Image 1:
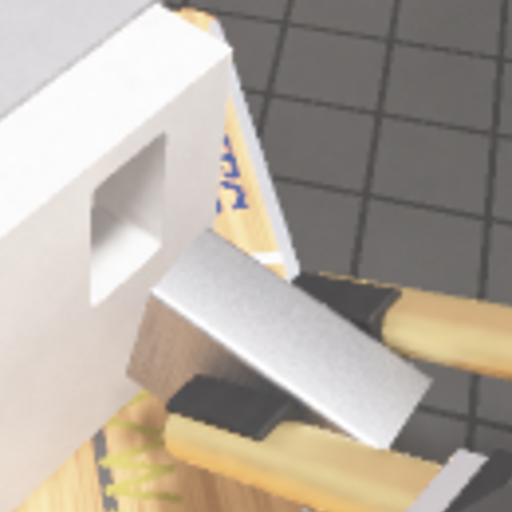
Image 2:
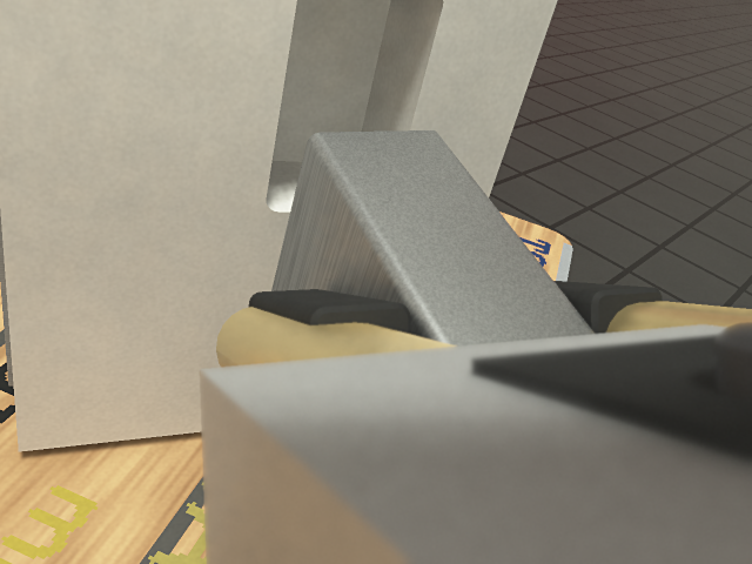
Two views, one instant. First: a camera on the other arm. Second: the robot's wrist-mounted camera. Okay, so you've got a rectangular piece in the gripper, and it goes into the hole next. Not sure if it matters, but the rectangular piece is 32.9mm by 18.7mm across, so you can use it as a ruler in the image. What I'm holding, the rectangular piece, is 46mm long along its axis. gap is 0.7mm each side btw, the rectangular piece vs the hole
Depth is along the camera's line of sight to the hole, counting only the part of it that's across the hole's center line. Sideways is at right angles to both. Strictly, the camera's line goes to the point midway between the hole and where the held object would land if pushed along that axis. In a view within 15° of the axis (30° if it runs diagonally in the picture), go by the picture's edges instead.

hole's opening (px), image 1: (127, 221)
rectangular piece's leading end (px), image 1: (165, 302)
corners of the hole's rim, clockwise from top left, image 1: (90, 190), (167, 127), (160, 248), (90, 309)
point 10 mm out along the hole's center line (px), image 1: (169, 251)
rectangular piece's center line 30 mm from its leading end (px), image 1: (304, 401)
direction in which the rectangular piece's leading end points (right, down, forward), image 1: [-0.77, -0.52, 0.36]
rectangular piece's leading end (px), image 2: (347, 230)
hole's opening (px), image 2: (350, 106)
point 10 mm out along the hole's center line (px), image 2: (375, 137)
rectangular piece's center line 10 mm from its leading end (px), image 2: (376, 281)
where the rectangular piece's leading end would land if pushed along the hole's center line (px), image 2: (325, 193)
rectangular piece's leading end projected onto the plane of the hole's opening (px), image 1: (122, 271)

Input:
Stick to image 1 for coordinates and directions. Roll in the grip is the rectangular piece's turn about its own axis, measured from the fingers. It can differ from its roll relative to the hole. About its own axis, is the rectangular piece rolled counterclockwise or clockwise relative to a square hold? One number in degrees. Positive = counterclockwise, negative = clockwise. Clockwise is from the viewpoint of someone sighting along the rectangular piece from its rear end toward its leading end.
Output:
-1

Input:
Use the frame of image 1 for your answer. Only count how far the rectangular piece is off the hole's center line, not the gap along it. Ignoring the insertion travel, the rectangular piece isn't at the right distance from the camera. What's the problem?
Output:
It's too far from the camera.

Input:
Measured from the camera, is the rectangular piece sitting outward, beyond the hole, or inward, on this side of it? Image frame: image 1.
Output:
Outward

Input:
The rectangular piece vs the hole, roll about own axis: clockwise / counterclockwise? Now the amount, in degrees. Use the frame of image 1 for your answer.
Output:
counterclockwise, 1°

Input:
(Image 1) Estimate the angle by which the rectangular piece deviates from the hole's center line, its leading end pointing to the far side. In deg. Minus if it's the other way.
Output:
-11

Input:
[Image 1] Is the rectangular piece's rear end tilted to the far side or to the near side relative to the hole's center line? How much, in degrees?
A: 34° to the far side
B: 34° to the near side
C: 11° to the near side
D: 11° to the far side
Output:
D

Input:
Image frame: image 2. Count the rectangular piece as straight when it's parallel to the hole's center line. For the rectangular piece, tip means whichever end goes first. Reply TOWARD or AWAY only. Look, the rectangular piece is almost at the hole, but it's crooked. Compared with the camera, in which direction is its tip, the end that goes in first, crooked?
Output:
TOWARD

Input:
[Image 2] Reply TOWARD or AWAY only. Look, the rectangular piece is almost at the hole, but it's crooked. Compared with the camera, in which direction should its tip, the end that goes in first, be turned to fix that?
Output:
AWAY
